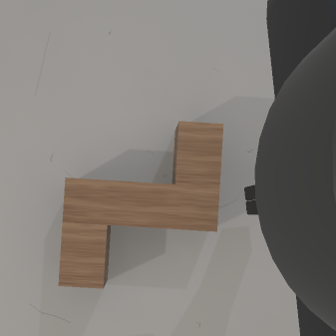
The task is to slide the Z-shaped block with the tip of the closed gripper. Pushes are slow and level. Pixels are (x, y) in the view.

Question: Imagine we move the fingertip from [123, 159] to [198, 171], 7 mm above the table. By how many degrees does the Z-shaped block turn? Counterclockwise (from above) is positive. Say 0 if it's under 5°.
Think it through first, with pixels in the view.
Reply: In the view, it goes mostly right.
The center of mass is at [141, 205].
The push's line passes above the center of mass.
Pushing right, above the center of mass, turns it clockwise.
Answer: -16
